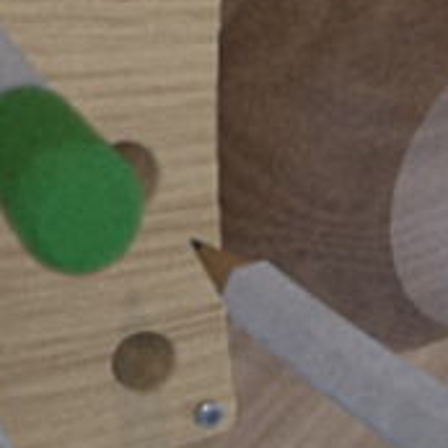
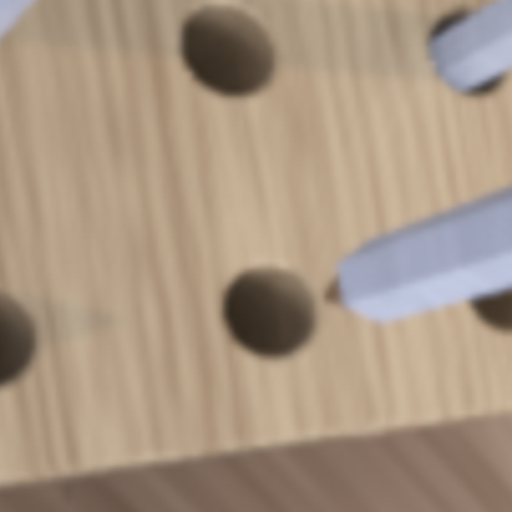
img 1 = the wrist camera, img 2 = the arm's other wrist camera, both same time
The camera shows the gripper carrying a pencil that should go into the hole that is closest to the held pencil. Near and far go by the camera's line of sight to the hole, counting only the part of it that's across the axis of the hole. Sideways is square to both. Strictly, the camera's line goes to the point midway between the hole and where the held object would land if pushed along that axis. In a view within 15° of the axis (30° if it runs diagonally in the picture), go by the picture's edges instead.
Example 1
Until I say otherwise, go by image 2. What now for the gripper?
It's lined up and straight, so guide it straight in.
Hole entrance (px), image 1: [125, 179]
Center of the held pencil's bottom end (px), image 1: [193, 241]
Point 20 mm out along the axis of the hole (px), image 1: [204, 255]
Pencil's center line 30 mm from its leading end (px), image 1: [368, 382]
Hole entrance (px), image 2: [271, 310]
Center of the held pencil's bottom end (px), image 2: [327, 297]
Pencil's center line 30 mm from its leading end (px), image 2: [460, 253]
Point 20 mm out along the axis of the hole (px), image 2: [343, 285]
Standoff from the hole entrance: 16.3 mm
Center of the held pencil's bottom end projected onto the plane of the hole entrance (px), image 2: [269, 317]
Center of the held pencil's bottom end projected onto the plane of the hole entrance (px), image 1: [130, 181]
